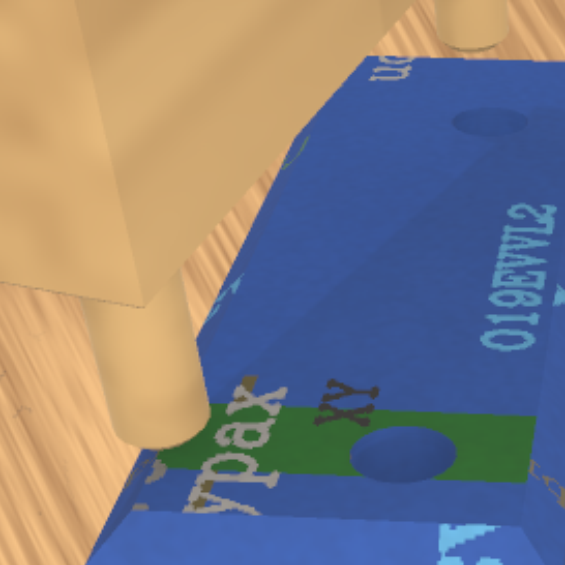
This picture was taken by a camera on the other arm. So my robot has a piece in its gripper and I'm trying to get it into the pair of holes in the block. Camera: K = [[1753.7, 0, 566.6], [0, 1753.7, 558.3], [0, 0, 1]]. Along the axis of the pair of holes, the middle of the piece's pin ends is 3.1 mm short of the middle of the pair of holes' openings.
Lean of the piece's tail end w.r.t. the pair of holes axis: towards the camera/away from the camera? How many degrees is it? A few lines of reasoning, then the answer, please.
If it were straight, the piece would be seen about 66° from end-on
It's seen about 59° from end-on
Its tail end leans 66 - 59 = 7° towards the camera, so its leading end points away from the camera
Final answer: Towards, 7°
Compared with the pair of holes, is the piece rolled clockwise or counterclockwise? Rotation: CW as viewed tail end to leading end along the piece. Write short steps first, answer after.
Across its leading end, its midline runs from (305, 200) to (377, 211)
Matched to the pair of holes, that would run from (302, 205) to (380, 206)
So it's rolled about 15° clockwise
Final answer: Clockwise
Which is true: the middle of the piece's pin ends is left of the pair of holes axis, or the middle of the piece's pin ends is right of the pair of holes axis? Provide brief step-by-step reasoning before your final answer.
Leading end at (341, 205), pair of holes at (453, 259)
Gap along the axis ≈ 3.1 mm
Pushed straight in, it lands at (344, 255)
Its miss has a component of 108.9 px left
Scale that way ≈ 17.47 px/mm
Offset = 108.9 / 17.47 = 6.2 mm
Final answer: Left
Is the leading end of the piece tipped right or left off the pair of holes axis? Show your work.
Leading end at (341, 205)
10 mm back along its center line: (319, 40)
If it were straight, that would be at (328, 30)
The difference has a component of 8.9 px left
At about 19.03 px/mm, that's 8.9 / 19.03 = 0.5 mm
Its tail end leans asin(0.5 / 10) = 3° that way, so its leading end points right
Final answer: Right
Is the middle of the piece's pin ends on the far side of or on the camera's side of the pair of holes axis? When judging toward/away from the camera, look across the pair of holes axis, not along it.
Far side
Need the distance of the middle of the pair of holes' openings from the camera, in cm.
10.2 cm
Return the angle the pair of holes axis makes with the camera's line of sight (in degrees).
64°
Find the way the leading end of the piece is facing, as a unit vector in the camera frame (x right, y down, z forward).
[0.03, 0.73, 0.68]
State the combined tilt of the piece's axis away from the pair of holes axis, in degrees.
7°
